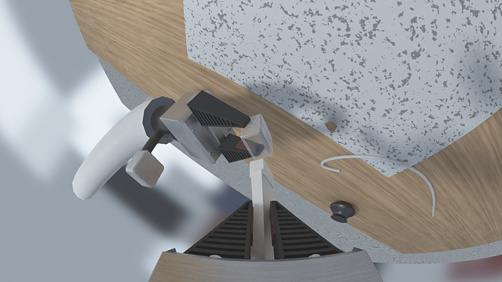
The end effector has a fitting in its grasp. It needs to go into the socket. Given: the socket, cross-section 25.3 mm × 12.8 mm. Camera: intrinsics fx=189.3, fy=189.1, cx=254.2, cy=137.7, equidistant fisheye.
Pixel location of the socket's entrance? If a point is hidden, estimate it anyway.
x=257, y=147
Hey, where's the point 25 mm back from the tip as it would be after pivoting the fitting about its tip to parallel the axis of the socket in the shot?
x=262, y=197
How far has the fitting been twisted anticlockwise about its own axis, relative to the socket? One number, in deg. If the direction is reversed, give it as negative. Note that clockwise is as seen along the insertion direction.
0
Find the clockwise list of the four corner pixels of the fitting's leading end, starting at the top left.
x=250, y=161, x=262, y=158, x=272, y=173, x=261, y=175
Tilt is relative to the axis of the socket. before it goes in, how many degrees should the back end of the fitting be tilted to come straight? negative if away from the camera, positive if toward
+5°
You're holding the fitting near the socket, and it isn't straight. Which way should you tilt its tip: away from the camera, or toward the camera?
away
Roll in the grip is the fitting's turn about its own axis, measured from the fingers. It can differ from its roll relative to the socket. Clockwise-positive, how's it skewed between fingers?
-22°
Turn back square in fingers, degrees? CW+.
+22°
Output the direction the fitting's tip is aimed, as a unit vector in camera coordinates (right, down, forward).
[-0.02, -0.74, 0.67]
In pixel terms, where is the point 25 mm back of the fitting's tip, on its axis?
x=263, y=199
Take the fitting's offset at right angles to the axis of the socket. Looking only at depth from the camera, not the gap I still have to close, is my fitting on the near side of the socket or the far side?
It's on the near side.
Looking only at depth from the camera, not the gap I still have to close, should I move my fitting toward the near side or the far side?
Toward the far side.
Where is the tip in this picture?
x=261, y=167
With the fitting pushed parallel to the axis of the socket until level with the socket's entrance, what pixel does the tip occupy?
x=261, y=145
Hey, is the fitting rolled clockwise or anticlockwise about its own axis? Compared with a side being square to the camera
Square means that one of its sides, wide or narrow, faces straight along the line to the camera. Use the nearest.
Anticlockwise
